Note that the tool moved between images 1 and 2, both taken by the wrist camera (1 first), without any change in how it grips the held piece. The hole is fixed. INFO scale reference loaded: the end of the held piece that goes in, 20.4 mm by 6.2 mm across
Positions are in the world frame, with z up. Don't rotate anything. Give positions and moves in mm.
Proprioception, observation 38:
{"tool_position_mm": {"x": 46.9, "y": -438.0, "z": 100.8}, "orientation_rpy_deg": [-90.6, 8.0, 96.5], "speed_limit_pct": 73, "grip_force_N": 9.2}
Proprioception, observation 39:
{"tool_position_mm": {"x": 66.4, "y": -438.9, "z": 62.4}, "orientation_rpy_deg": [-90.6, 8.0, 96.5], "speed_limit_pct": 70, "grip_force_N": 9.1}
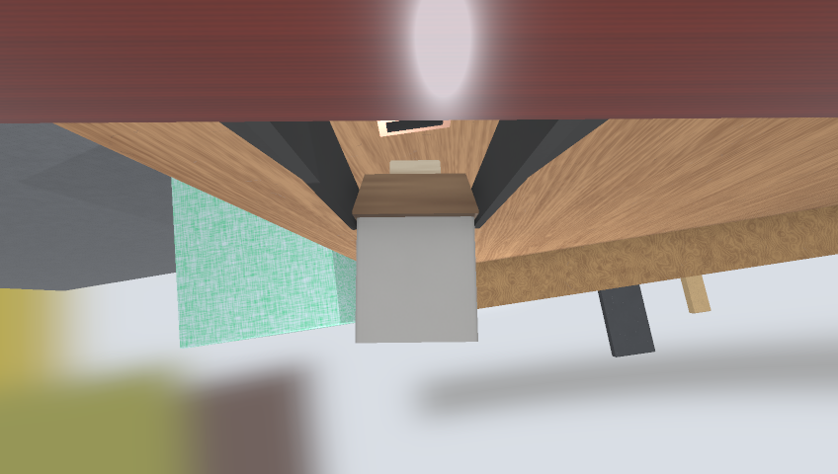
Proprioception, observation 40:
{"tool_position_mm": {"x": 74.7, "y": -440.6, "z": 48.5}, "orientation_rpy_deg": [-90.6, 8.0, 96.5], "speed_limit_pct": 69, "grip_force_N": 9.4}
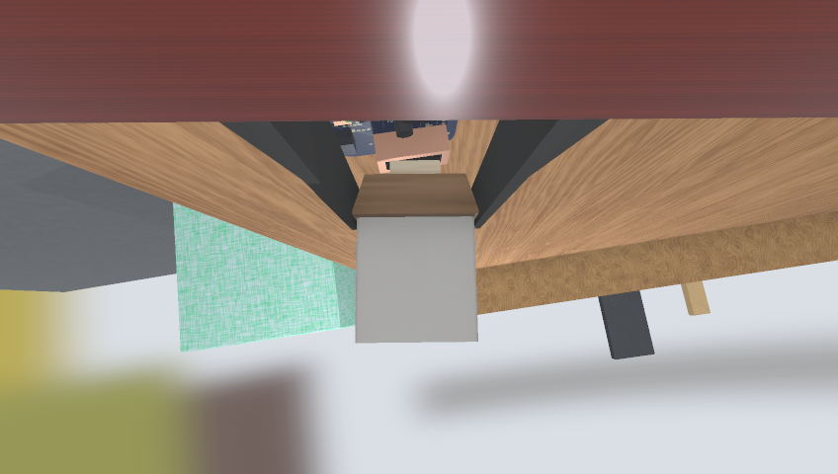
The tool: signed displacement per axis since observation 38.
{"x": 27.8, "y": -2.6, "z": -52.3}
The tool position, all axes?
{"x": 74.7, "y": -440.6, "z": 48.5}
